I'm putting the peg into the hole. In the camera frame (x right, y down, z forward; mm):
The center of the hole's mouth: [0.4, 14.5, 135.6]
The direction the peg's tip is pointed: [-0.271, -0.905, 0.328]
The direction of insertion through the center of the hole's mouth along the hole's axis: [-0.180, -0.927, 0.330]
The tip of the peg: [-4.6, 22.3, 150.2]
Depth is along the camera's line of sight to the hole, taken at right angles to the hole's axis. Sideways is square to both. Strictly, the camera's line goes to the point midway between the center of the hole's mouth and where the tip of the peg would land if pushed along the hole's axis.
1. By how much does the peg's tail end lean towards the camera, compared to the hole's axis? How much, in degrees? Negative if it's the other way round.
0

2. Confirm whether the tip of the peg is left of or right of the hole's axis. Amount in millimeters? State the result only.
5.7 mm left

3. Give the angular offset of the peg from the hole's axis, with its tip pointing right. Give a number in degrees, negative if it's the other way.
-5

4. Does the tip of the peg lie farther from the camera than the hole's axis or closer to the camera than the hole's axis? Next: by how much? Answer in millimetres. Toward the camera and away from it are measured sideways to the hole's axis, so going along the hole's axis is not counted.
16.2 mm farther
